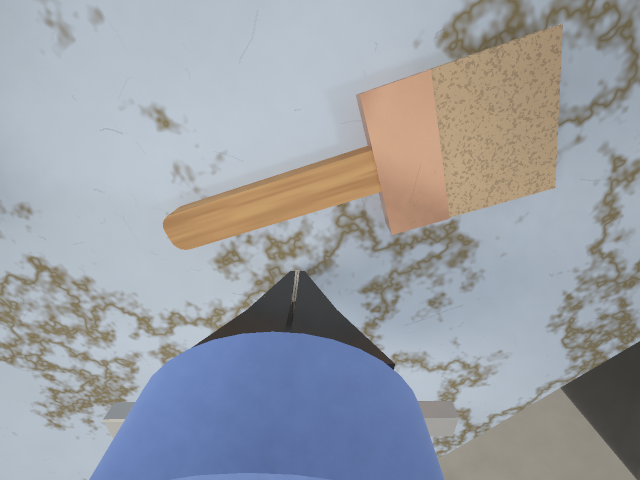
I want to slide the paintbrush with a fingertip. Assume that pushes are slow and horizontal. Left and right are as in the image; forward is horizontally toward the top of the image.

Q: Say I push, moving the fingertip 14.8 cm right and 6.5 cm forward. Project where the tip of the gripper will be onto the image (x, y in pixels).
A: (638, 155)

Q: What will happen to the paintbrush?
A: It slides along with almost no turn.
